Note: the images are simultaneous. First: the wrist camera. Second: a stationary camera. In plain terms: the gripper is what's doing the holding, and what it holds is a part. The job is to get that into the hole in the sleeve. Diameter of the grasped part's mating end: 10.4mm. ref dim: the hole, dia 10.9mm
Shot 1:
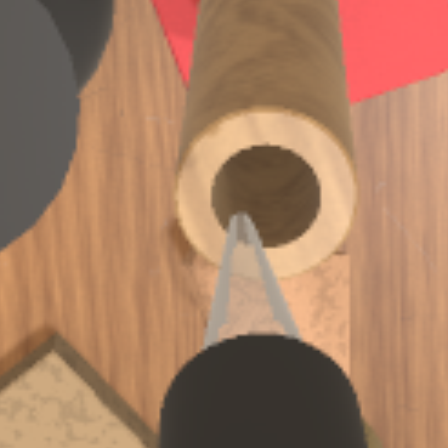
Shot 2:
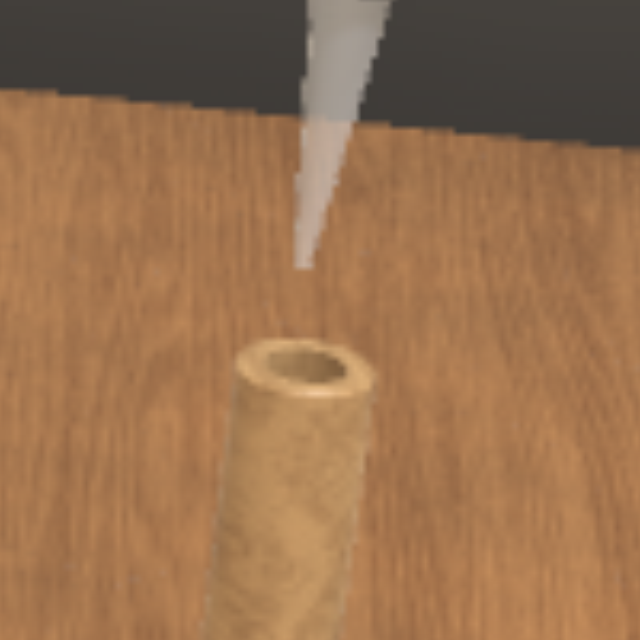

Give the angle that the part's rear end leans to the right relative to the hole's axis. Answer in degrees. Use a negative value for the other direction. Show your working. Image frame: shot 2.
Tip at [300, 265]
30 mm back along its center line: [340, 50]
If it were straight, that would be at [328, 49]
The difference has a component of 12.2 px to the right
At about 7.95 px/mm, that's 12.2 / 7.95 = 1.5 mm
Its rear end leans asin(1.5 / 30) = 3° that way, so its tip points to the left
=> 3
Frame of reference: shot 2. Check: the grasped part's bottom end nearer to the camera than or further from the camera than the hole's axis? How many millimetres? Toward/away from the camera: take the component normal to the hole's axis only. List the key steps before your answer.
Shot 2: tip at [300, 265], hole at [306, 366]
Shot 1: tip at [240, 223], hole at [266, 196]
Let g be the gap along the axis, d the offset away from shot 2's camera, and s the offset to the right in shot 2
s ≈ -2.3 mm
In shot 2 it looks 12.8 mm out along the axis: 0.92 g + 0.4 d = 12.8
In shot 1 it looks 2.5 mm out along the axis: 0.35 g - 0.94 d + 0.01 s = 2.5
Solving: g = 13.0 mm, d = 2.1 mm
=> further, 2.1 mm
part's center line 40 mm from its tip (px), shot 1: [259, 420]
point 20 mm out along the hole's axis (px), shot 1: [264, 275]
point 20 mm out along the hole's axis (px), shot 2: [324, 224]
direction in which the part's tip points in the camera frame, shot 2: [-0.11, 0.91, 0.41]
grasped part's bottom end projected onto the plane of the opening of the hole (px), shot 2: [289, 357]
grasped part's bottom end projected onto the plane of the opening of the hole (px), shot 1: [242, 175]
